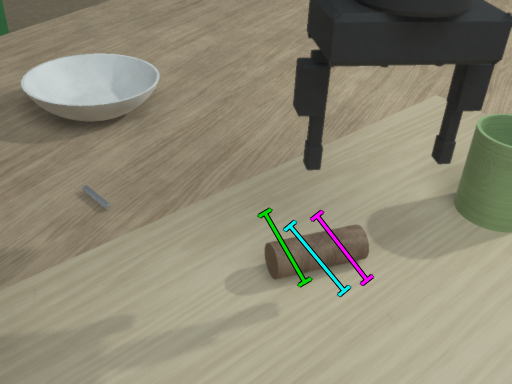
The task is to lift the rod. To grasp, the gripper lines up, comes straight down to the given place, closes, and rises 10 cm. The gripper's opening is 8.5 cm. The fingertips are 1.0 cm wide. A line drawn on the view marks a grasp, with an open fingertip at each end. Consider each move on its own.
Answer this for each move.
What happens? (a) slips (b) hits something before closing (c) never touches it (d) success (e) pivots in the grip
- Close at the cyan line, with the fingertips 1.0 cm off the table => d
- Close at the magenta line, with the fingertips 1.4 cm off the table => d
